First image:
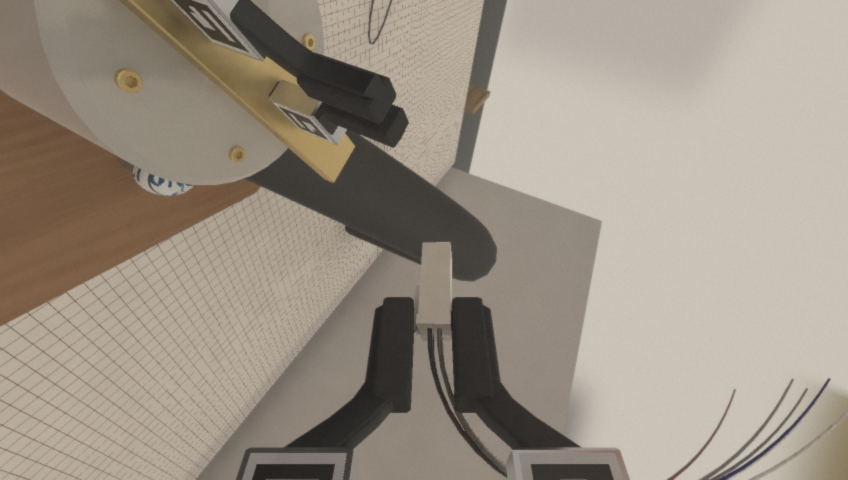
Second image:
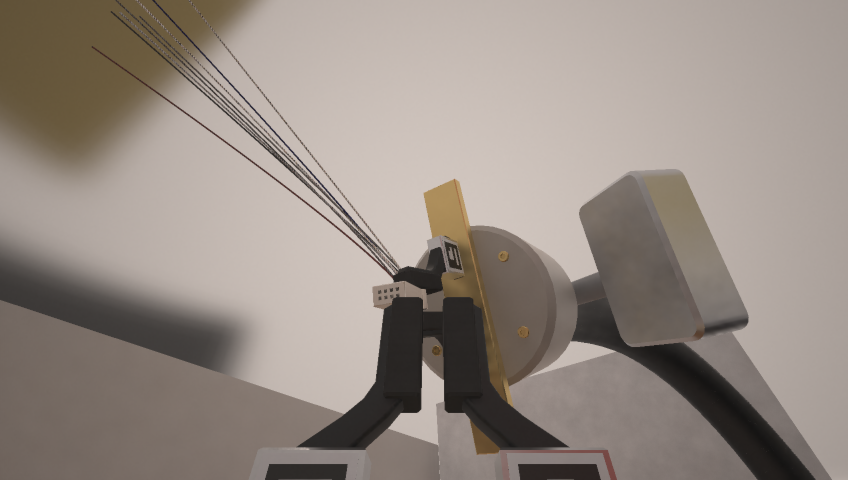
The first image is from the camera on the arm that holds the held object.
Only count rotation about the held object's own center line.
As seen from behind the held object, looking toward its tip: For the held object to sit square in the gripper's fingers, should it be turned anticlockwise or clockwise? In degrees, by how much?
Clockwise, 5°
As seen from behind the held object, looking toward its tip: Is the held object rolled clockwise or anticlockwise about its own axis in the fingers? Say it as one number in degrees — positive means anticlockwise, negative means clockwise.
5
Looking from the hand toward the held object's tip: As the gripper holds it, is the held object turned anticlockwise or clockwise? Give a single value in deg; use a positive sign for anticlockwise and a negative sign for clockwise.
5
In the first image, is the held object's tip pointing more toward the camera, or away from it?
Away
